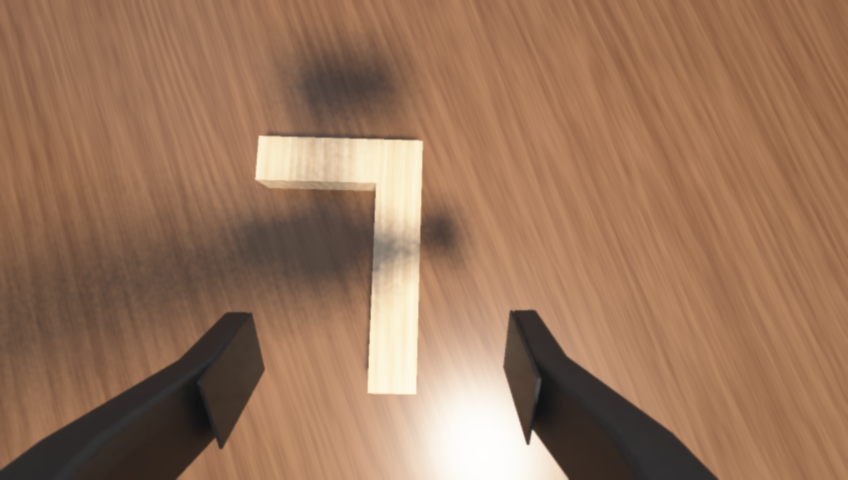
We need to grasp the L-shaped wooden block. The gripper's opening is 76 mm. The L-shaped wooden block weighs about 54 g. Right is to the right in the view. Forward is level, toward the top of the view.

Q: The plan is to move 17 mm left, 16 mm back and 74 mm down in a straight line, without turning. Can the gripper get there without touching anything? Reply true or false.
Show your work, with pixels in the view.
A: Path of the gripper's tip: (383, 340) to (363, 348)
Height above the table: 97 mm to 23 mm
Nothing is in the way.
Answer: true
